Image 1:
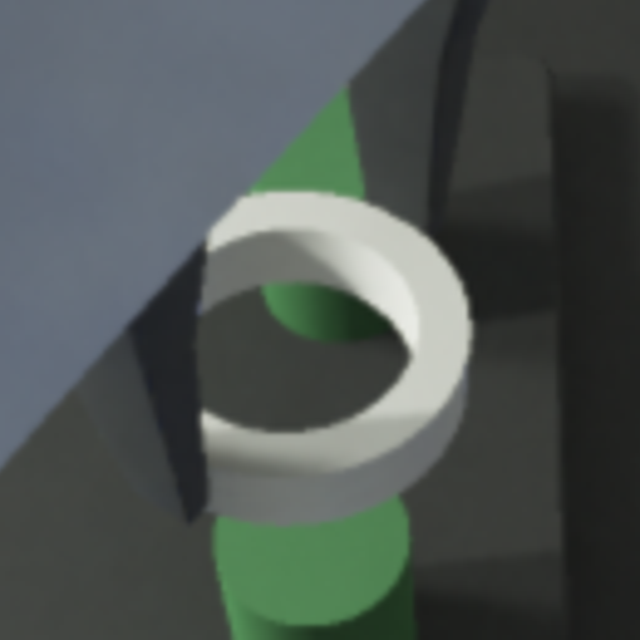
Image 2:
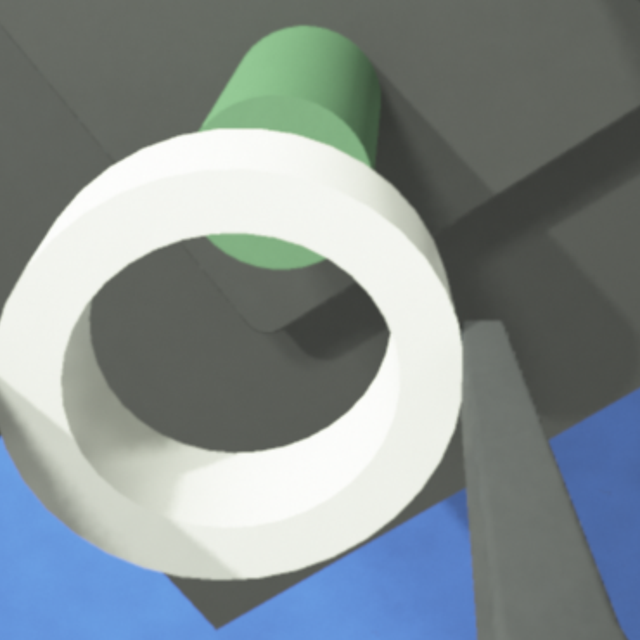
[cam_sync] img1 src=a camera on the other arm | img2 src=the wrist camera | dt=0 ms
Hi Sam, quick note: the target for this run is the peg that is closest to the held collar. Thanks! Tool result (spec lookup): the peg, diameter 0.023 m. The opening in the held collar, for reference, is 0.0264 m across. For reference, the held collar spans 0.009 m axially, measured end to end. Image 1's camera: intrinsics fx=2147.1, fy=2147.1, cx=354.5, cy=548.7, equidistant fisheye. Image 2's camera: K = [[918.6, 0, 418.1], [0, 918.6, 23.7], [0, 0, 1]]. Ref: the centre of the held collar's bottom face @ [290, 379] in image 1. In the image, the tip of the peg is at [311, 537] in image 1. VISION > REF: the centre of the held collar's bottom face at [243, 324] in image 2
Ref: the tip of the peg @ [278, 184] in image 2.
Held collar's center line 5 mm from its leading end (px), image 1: [288, 350]
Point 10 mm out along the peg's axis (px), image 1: [305, 495]
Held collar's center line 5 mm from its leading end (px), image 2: [238, 357]
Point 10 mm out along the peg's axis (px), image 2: [265, 222]
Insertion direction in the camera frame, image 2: [-0.01, -0.25, 0.97]
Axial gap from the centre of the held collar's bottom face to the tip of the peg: 31.7 mm
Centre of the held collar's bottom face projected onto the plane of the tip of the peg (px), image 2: [289, 176]
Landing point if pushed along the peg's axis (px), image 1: [311, 524]
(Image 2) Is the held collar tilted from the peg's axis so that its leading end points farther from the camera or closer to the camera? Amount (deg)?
3° farther
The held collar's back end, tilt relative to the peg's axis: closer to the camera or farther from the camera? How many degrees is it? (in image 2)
3° closer
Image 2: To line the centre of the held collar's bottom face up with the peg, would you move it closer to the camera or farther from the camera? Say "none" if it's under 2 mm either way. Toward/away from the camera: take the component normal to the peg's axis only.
none
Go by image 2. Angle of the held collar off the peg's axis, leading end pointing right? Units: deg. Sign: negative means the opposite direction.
-4
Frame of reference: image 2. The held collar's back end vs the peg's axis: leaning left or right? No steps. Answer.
Right
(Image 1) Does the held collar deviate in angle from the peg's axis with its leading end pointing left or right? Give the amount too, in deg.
3° left
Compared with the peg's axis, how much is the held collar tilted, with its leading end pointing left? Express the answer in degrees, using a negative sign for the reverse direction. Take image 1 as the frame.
3
